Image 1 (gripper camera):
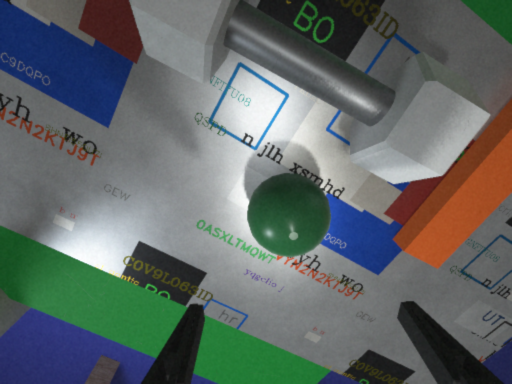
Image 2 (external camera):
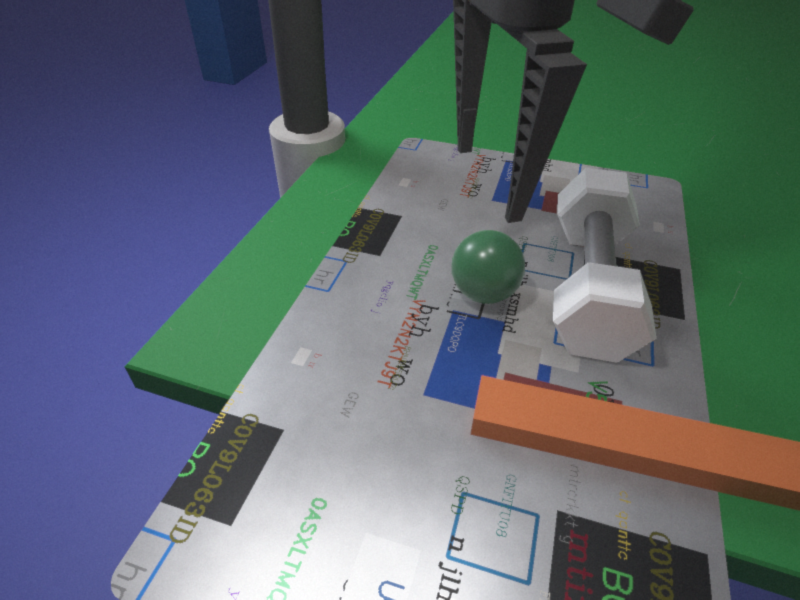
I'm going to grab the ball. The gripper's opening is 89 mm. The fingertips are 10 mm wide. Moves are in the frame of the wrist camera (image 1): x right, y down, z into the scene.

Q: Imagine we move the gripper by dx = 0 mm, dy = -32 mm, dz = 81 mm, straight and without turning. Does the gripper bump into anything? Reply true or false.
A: false

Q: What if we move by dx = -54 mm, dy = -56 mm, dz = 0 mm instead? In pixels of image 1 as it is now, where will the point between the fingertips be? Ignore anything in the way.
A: (184, 189)

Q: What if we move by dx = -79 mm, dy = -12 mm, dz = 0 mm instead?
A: (128, 284)

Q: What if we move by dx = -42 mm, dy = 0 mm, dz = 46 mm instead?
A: (221, 277)

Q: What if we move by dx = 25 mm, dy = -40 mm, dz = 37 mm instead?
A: (331, 215)
